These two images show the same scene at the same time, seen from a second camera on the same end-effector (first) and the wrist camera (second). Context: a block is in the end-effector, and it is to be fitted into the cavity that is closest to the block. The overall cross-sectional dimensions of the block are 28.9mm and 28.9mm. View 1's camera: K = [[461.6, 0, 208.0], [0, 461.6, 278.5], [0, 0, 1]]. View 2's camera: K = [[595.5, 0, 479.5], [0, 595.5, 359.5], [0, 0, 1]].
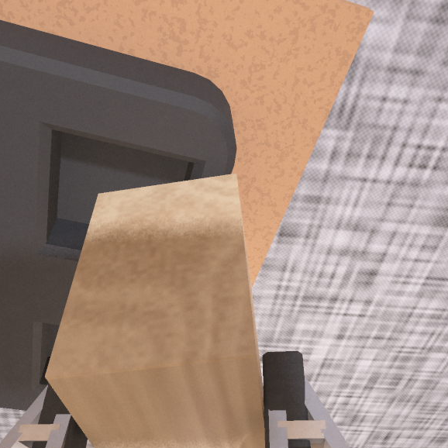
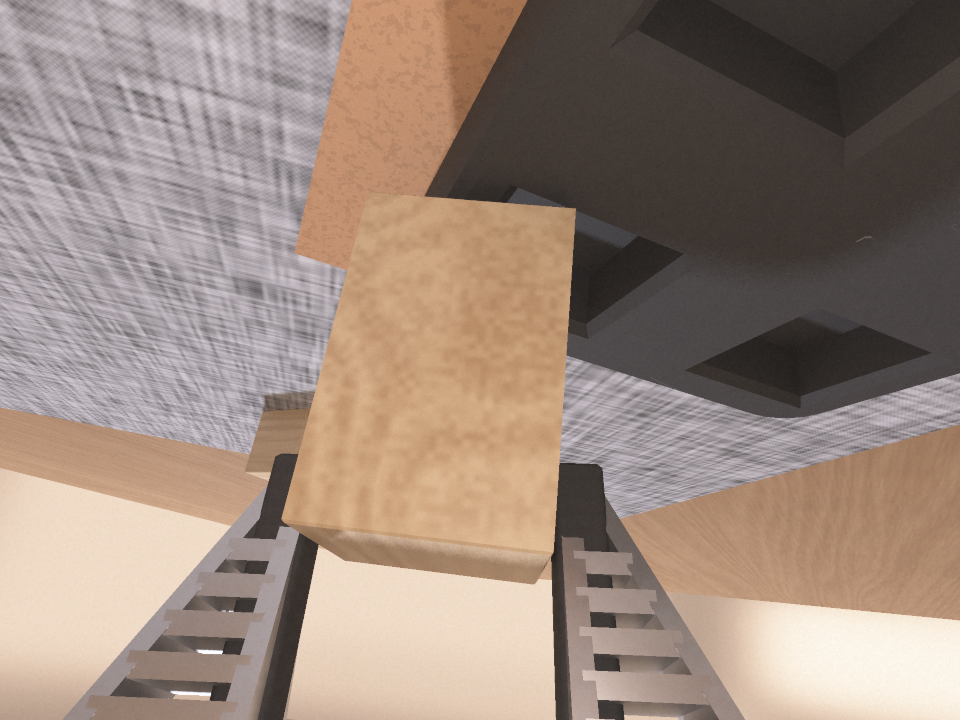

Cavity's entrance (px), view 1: (114,210)
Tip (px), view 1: (180,237)
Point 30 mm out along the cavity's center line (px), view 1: (92,304)
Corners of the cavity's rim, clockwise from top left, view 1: (49,133), (194,167), (166,271), (44,248)
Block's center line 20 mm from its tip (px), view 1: (177,301)
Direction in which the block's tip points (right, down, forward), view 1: [-0.01, -0.69, 0.73]
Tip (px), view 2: (474,260)
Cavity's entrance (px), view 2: (556,276)
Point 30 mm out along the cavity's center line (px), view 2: (540,444)
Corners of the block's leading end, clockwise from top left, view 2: (368,190), (576,206), (556,315), (398,300)
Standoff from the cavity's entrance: 3 mm
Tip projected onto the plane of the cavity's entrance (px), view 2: (477,243)
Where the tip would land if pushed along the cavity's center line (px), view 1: (180,229)
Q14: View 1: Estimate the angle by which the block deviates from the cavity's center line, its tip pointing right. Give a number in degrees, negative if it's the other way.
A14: 0.1
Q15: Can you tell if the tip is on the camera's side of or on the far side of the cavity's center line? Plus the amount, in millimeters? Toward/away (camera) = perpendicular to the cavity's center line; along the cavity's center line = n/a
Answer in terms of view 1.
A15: 2 mm to the far side
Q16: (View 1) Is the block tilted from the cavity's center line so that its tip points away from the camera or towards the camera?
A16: Towards
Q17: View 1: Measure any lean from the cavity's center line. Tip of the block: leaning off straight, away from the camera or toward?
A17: Toward
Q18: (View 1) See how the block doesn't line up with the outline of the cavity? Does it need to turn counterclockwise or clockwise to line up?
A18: clockwise
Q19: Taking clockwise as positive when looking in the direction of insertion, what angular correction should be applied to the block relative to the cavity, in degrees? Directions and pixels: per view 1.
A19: 24.1°
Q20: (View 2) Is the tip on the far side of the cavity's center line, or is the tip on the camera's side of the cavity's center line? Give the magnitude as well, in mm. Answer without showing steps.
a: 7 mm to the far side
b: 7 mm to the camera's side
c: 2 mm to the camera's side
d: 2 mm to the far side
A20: b
